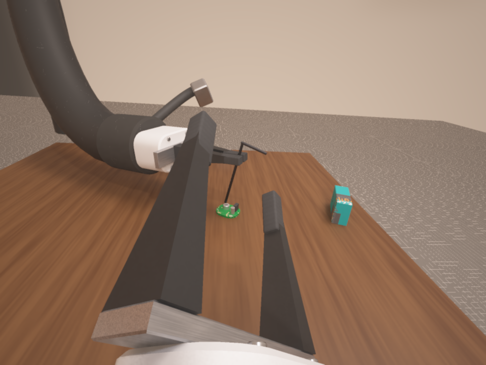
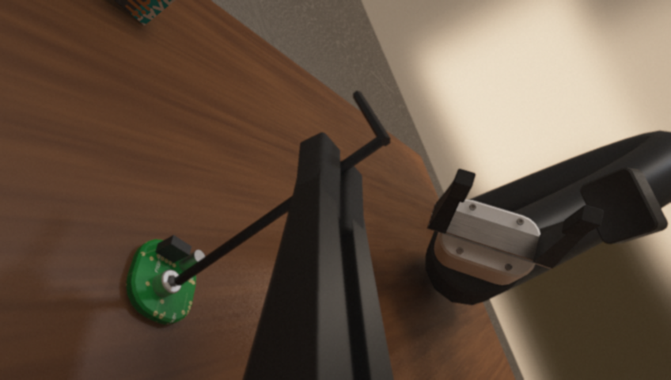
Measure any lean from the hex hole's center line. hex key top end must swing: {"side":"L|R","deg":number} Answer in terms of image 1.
{"side":"L","deg":11}
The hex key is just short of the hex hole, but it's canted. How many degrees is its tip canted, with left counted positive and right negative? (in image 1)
+11°
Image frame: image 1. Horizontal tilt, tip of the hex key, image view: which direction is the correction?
Right
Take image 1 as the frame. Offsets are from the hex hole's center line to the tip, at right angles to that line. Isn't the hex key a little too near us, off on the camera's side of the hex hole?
No
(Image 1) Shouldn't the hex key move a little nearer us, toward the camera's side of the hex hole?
Yes
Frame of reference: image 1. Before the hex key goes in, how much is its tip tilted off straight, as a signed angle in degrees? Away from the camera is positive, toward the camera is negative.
+6°
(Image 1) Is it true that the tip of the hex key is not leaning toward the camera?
Yes
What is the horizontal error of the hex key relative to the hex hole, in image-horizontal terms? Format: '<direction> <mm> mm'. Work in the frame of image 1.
left 1.3 mm
